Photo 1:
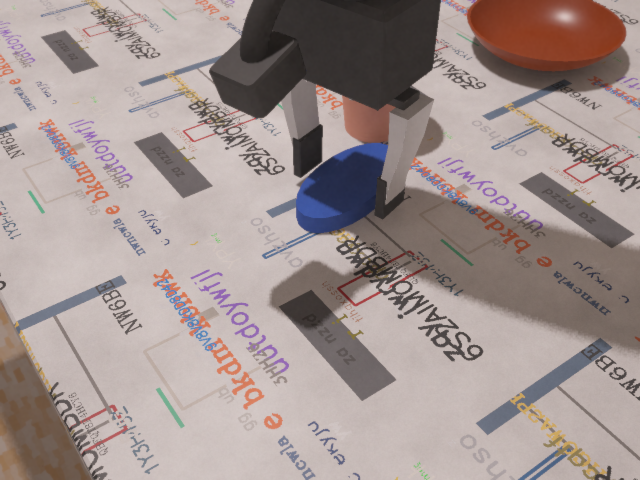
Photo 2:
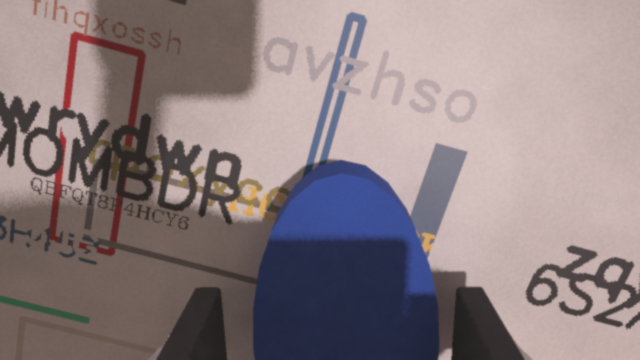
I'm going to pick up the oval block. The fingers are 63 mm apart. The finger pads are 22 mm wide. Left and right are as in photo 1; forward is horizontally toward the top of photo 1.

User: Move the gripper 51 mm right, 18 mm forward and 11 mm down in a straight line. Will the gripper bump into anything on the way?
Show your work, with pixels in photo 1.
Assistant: Path of the gripper's tip: [347, 187] to [416, 183]
Height above the table: 8 mm to -3 mm
After 9 mm, a finger hits the oval block at [319, 171].
Answer: Yes.
